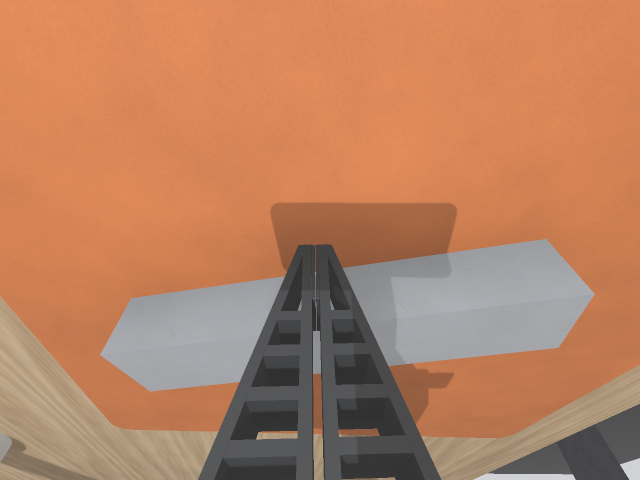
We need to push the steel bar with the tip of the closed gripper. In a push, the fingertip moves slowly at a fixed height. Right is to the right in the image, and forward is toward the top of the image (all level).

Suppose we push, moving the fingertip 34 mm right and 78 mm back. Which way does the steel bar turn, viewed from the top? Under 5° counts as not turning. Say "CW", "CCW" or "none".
CW
